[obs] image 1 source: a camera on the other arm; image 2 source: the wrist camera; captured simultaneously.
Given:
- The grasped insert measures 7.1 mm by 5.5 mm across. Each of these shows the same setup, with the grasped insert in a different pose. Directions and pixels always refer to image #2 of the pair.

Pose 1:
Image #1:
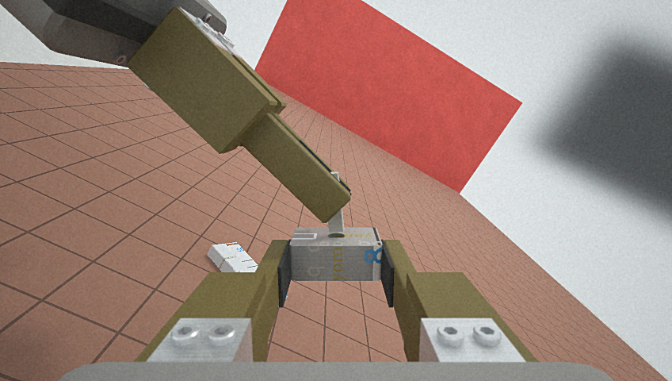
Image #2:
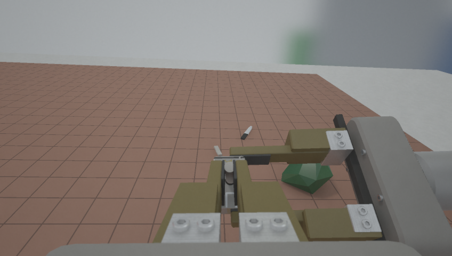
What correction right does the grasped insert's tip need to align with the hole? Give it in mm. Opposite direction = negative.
0
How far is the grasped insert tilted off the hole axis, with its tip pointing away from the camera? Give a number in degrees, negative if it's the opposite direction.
5.8
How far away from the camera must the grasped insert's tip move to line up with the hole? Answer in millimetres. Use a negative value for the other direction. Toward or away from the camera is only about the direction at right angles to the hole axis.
0
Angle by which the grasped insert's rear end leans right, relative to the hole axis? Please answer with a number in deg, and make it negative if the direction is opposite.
-0.9
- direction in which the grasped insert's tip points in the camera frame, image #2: [0.03, 0.47, 0.88]

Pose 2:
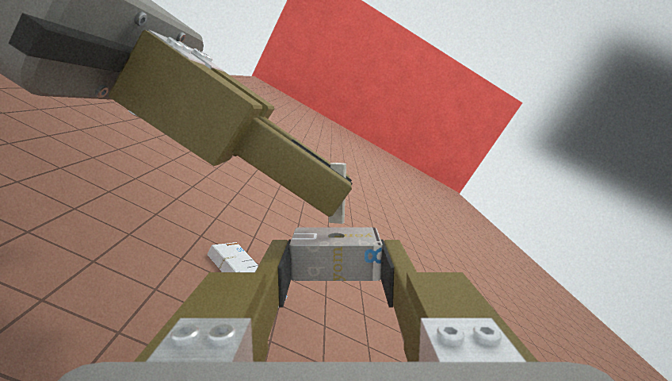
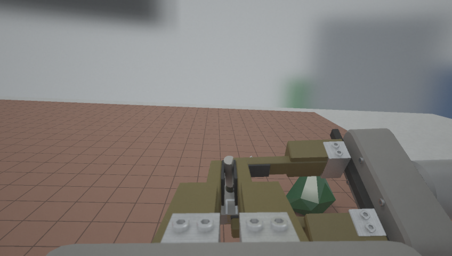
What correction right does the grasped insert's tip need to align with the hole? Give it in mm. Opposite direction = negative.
0
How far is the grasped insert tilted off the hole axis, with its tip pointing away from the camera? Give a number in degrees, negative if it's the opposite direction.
-1.7
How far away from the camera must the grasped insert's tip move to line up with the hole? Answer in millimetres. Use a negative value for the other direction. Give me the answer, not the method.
0
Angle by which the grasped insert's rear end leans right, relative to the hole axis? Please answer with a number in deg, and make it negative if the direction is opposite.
-1.5
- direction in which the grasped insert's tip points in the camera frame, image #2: [0.04, 0.72, 0.70]

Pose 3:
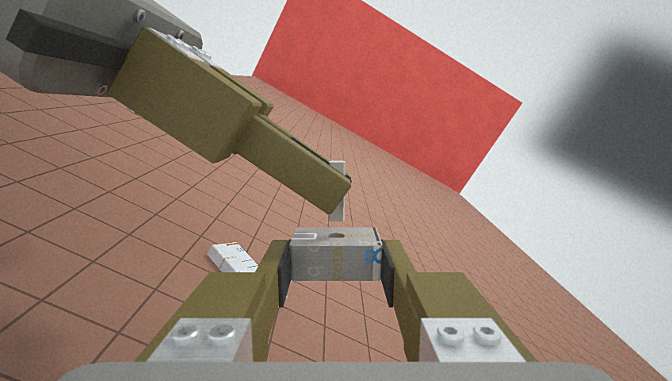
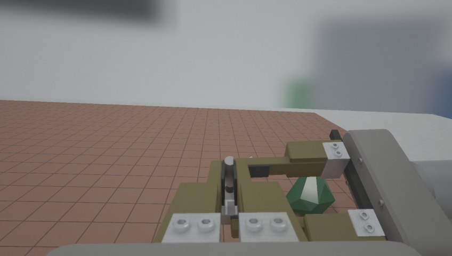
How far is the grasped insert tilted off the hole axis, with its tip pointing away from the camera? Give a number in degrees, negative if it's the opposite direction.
-0.2
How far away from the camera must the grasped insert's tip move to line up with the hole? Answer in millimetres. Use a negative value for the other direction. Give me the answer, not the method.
0
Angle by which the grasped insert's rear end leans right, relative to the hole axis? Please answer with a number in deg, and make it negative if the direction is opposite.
0.0
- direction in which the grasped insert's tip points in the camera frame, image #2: [0.02, 0.70, 0.71]

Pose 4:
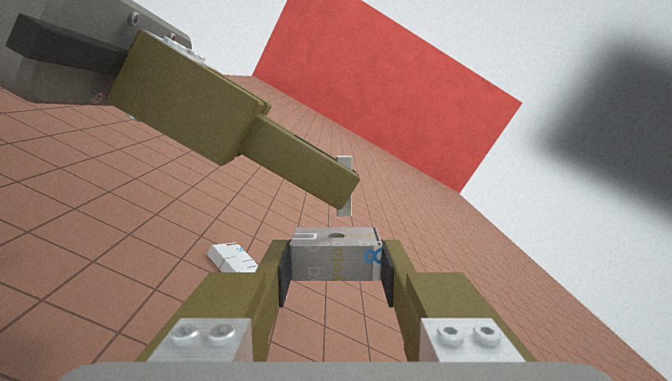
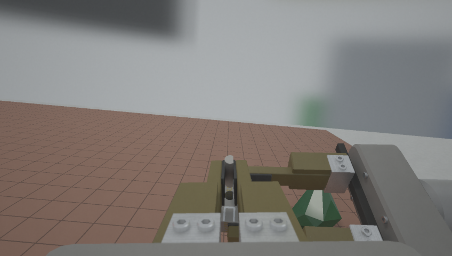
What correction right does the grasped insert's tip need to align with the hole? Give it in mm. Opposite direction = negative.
0
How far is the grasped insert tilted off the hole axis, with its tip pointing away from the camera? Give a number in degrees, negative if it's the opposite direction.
0.1
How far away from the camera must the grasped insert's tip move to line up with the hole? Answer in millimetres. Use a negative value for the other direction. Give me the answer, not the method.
-4
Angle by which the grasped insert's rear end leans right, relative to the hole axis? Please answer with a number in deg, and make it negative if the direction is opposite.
0.3
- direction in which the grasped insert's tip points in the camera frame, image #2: [0.01, 0.74, 0.67]
